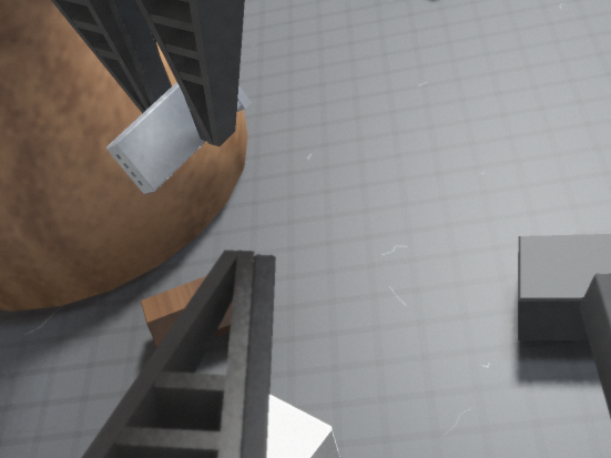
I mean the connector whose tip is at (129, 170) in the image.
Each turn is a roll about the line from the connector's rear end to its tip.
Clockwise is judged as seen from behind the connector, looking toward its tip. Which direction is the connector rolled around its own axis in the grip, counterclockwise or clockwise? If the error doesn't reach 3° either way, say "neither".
clockwise
